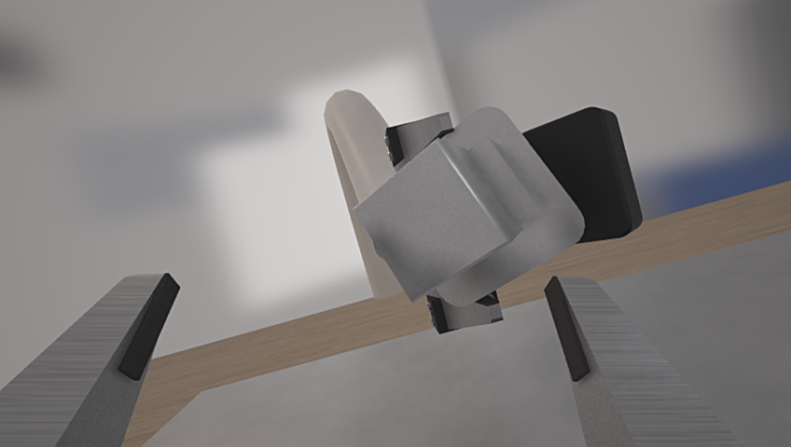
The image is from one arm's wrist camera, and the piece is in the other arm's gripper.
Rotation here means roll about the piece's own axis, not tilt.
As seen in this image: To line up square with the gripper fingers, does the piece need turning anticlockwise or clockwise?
Clockwise

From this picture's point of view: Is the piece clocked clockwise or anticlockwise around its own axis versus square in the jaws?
Anticlockwise
